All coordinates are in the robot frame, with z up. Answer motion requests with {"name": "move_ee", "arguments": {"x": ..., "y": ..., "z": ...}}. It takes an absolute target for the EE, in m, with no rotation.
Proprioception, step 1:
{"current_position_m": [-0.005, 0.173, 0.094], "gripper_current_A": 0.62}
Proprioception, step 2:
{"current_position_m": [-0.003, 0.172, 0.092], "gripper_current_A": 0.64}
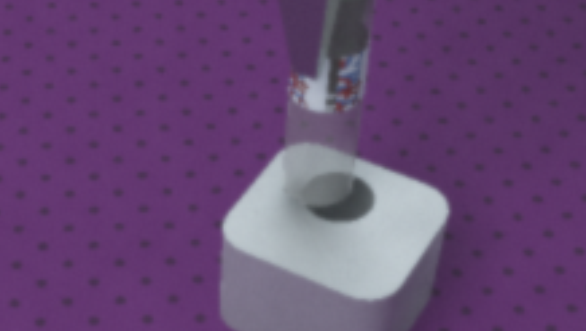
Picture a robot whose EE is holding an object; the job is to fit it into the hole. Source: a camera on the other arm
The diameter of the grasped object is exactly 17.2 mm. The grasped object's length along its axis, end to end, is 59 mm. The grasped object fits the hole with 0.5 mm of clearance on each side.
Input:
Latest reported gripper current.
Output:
0.64 A
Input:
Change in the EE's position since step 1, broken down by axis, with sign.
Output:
[0.002, -0.001, -0.002]
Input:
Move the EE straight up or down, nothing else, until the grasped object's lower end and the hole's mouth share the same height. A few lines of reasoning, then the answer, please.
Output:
Now at [-0.003, 0.172, 0.092]
Move by [0.000, 0.000, -0.002]
x: -0.003 + 0.000 = -0.003
y: 0.172 + 0.000 = 0.172
z: 0.092 - 0.002 = 0.090
Final answer: {"name": "move_ee", "arguments": {"x": -0.003, "y": 0.172, "z": 0.090}}
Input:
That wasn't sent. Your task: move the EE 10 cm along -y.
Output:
{"name": "move_ee", "arguments": {"x": -0.003, "y": 0.072, "z": 0.092}}
